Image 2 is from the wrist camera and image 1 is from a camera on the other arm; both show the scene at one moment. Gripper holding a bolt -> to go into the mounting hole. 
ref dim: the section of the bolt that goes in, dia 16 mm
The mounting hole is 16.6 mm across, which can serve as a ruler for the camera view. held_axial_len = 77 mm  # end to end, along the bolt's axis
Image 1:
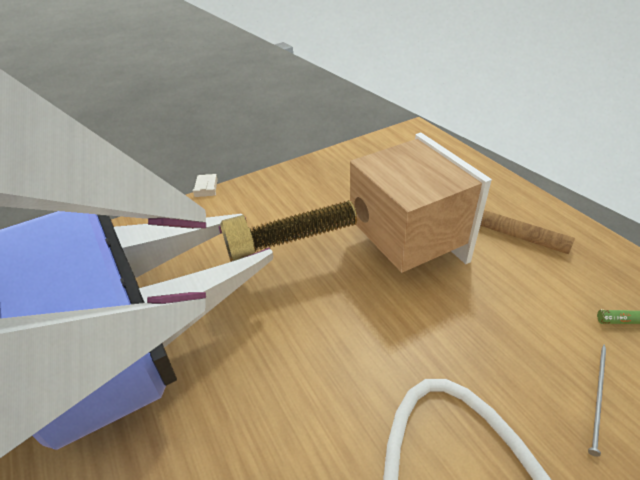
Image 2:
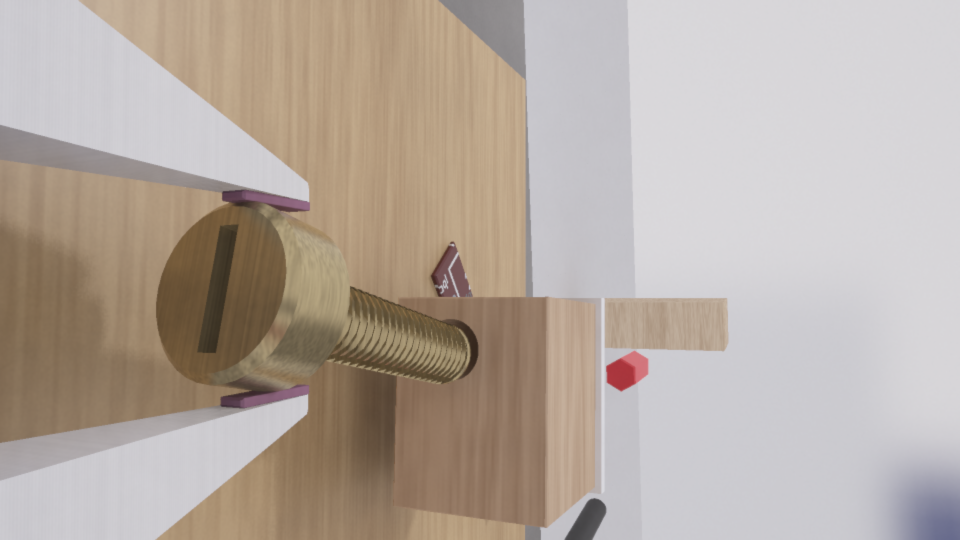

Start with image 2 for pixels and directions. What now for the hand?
Swing the bolt's back end 10 degrees toward the bottom of the picture, pivoting on its leading end. Shift the bolt 1 mm toward the top of the picture and 2 mm to the far side. Then push it straight in.
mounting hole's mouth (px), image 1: [361, 210]
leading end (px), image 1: [352, 212]
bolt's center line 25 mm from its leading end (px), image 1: [313, 223]
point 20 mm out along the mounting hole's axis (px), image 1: [333, 220]
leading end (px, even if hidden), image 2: [444, 354]
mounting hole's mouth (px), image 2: [450, 349]
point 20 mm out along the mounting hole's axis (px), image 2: [414, 351]
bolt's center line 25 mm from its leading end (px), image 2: [393, 339]
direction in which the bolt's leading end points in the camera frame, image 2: [0.42, 0.25, 0.87]
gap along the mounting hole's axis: 7 mm
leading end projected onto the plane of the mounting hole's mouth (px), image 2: [456, 353]
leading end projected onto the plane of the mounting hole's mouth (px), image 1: [362, 208]
